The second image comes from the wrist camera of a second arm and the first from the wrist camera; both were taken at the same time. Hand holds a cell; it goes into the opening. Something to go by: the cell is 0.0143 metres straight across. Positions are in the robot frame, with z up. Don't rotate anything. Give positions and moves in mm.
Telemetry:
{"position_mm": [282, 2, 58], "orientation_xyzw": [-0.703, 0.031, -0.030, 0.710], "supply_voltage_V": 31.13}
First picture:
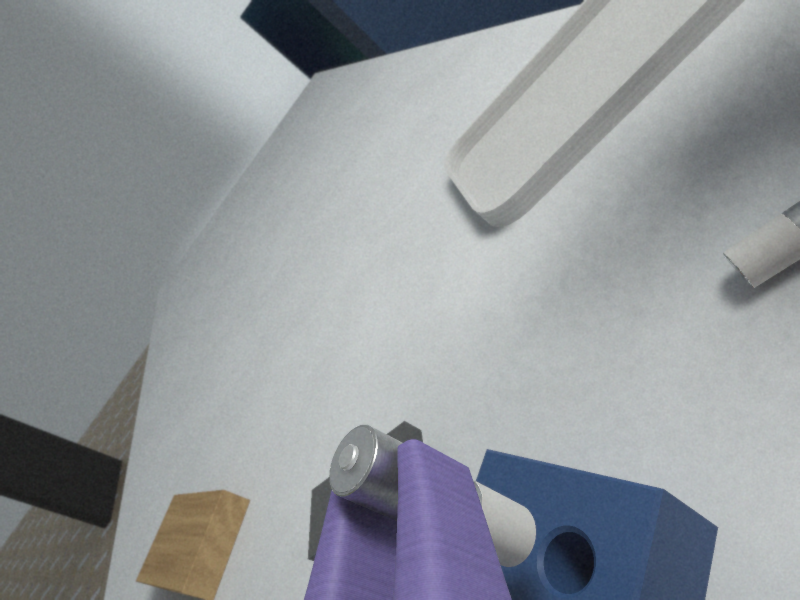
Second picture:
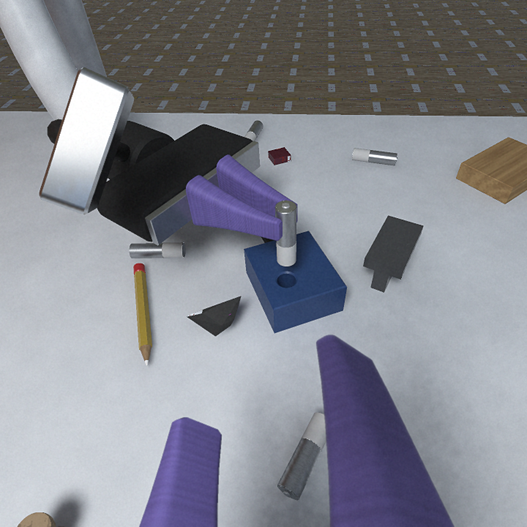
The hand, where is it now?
[282, 2, 58]
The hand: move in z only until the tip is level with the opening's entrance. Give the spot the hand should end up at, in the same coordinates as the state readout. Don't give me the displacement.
[282, 2, 36]
